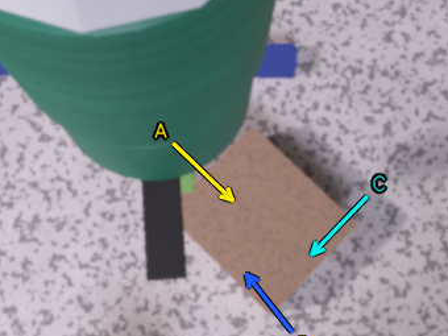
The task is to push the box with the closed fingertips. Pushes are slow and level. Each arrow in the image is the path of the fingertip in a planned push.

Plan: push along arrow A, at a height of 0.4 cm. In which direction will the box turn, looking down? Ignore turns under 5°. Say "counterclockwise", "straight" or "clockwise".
straight
